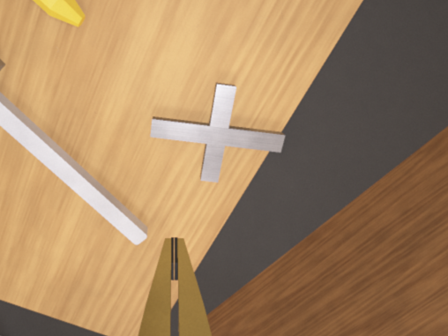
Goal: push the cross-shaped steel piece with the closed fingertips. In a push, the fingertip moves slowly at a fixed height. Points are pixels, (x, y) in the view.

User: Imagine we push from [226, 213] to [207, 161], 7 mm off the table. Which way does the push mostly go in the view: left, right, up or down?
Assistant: up

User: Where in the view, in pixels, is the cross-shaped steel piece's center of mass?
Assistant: [216, 134]

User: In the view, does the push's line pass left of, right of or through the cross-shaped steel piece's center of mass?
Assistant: Left of it

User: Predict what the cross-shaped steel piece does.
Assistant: It slides, and turns clockwise by about 10° (seen from above).
